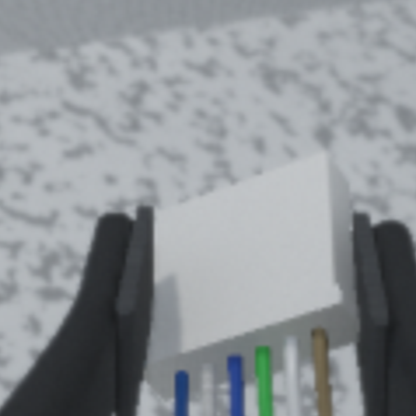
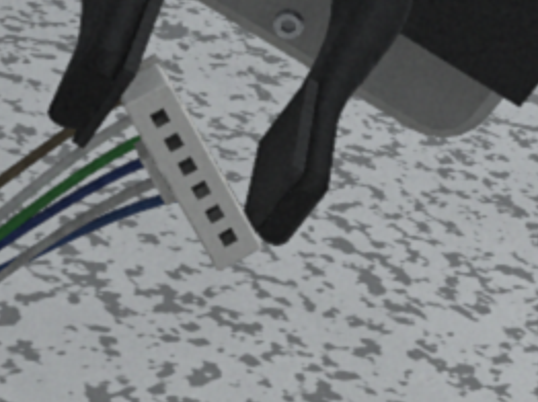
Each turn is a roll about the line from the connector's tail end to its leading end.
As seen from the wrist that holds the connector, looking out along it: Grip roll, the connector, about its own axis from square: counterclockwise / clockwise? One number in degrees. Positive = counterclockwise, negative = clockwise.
+30
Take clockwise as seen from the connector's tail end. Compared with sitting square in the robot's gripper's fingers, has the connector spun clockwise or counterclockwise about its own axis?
counterclockwise
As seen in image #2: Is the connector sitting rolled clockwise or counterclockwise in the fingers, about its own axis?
clockwise
